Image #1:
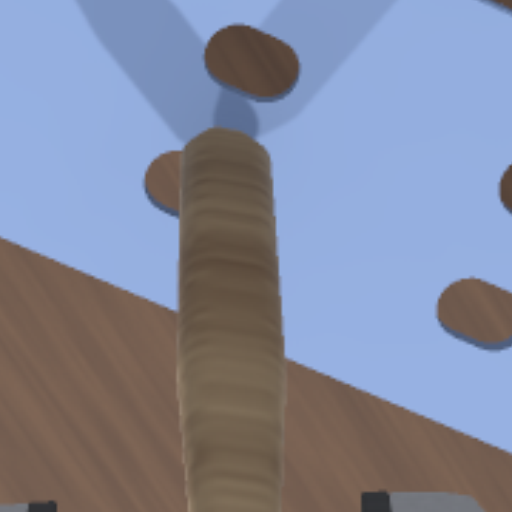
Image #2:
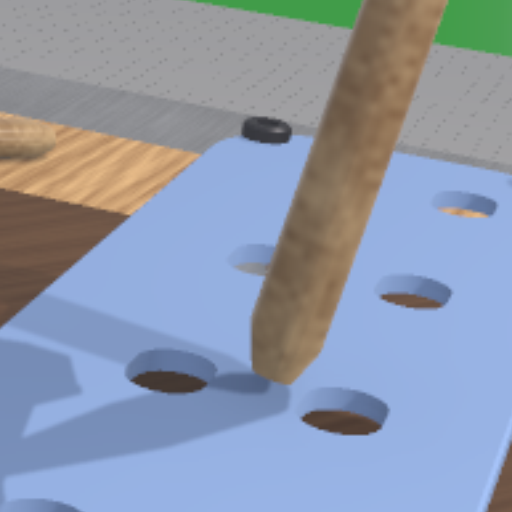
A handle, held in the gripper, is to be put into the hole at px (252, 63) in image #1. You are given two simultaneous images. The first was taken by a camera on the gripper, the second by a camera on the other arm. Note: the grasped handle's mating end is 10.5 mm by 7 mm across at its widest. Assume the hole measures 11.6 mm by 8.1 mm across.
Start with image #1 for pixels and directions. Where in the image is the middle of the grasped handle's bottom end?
(225, 143)

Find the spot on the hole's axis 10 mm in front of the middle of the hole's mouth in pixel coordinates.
(252, 88)

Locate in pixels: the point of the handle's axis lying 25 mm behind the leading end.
(228, 268)

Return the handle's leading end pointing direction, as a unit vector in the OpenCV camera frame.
[-0.06, -0.40, 0.91]

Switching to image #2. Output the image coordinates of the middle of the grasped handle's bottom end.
(272, 371)

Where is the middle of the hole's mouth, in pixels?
(170, 370)

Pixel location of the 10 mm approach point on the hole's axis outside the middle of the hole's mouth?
(182, 273)

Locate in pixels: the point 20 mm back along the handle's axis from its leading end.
(341, 177)

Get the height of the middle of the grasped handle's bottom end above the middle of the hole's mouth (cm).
0.19

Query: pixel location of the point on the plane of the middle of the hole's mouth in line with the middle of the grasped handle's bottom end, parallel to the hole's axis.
(270, 389)

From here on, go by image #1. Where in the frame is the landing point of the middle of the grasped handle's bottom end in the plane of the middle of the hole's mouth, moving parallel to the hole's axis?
(225, 138)

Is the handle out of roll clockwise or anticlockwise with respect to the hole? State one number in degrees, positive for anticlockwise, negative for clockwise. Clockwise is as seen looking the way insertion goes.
+13

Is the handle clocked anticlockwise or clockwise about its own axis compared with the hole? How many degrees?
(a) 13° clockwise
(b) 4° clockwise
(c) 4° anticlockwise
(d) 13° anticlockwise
d

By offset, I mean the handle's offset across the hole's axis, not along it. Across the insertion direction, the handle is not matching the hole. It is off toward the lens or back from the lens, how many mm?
Back from the lens, 9.2 mm.

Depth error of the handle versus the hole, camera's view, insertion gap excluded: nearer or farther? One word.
farther

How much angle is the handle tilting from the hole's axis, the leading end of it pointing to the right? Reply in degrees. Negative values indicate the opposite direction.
-1

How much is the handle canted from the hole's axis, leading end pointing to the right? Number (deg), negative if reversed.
-1

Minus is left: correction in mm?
3.1 mm

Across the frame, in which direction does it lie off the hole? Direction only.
left

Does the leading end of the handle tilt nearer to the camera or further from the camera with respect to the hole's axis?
Nearer
